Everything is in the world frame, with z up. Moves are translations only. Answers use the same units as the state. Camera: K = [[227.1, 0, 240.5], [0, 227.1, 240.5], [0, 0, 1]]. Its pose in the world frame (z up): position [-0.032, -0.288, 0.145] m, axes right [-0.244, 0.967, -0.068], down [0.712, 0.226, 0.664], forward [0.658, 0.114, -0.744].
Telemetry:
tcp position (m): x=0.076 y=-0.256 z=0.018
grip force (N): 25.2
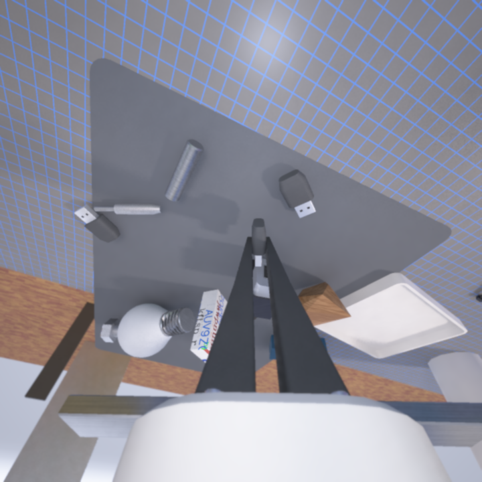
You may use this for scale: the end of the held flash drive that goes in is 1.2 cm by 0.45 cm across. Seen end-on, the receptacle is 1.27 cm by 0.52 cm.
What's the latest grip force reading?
25.2 N
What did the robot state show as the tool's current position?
x=0.076 y=-0.256 z=0.018
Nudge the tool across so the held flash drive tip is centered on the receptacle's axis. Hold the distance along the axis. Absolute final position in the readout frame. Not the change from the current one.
x=0.076 y=-0.246 z=0.017
